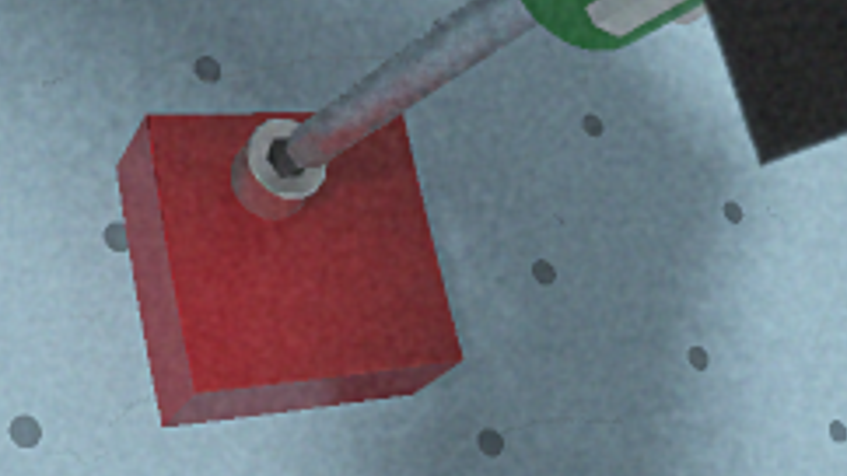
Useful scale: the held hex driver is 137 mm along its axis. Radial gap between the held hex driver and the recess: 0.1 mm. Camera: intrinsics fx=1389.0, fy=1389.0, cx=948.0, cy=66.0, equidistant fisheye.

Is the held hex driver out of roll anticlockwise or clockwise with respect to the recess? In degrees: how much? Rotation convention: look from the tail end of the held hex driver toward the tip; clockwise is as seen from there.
1.7° anticlockwise
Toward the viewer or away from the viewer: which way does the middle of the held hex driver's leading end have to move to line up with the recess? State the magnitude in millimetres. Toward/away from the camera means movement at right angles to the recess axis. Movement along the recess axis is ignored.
1.3 mm toward
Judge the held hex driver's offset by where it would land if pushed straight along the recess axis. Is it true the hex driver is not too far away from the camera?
No
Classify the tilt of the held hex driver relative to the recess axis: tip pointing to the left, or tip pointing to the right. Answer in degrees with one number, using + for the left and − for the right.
6.4
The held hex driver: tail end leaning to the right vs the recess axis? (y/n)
Yes
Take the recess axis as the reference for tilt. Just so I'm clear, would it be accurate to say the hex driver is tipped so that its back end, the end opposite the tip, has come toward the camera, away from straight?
Yes
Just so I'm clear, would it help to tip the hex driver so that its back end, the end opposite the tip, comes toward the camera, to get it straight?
No
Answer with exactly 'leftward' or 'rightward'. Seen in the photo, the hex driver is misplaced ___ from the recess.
rightward
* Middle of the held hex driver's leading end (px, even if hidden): [305, 149]
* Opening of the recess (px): [288, 156]
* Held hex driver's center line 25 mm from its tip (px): [373, 101]
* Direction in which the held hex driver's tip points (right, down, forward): [-0.73, 0.30, 0.62]
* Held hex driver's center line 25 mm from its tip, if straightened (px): [368, 74]
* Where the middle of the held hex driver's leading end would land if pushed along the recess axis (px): [299, 156]
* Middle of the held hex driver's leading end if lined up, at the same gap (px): [293, 149]
